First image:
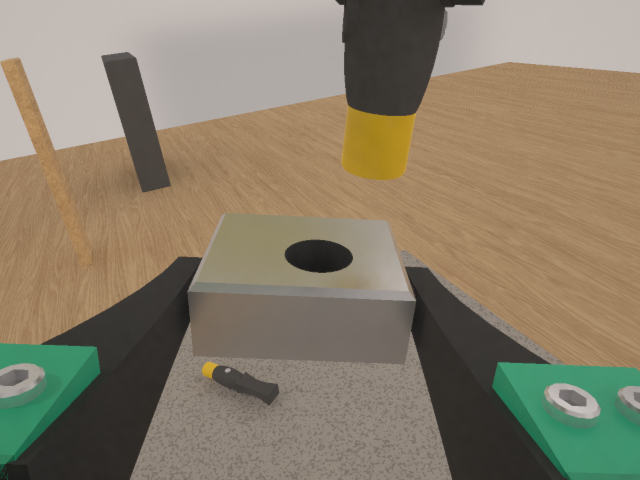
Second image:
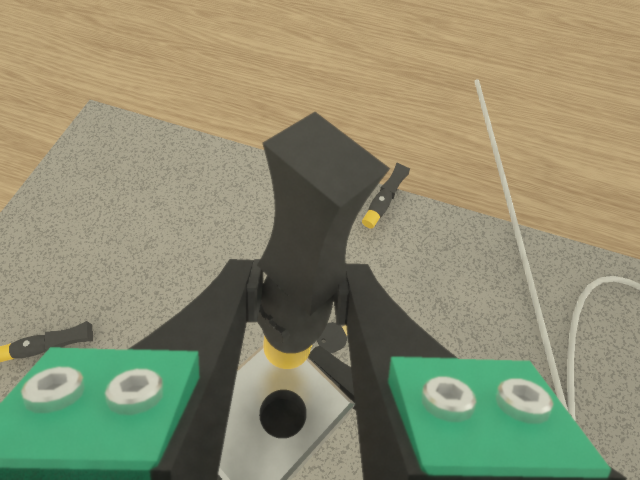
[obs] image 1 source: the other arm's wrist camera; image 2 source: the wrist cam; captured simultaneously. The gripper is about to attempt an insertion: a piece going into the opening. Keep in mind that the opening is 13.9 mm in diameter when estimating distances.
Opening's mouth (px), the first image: [318, 255]
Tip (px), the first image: [372, 168]
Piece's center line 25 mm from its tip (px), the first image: [392, 37]
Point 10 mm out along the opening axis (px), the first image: [321, 209]
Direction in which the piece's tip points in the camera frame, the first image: [-0.08, 0.87, 0.48]
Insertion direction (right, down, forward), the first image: [-0.06, 0.89, 0.45]
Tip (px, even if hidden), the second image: [286, 346]
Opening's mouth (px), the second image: [283, 413]
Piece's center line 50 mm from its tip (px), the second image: [306, 251]
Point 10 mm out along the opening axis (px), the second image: [284, 404]
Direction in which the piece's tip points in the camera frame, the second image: [-0.14, 0.56, 0.82]
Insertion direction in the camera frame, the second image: [-0.09, 0.56, 0.82]
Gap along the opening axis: 15.6 mm
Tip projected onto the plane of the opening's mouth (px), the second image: [285, 365]
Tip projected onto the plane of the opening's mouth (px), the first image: [365, 235]

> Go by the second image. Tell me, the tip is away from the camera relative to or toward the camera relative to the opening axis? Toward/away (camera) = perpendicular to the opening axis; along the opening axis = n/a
Away

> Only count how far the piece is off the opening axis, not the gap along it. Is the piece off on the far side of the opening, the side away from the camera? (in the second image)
Yes

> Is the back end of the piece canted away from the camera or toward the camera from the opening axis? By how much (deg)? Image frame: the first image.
Toward, 2°

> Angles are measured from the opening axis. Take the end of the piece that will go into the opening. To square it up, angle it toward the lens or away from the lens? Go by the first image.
Toward the lens
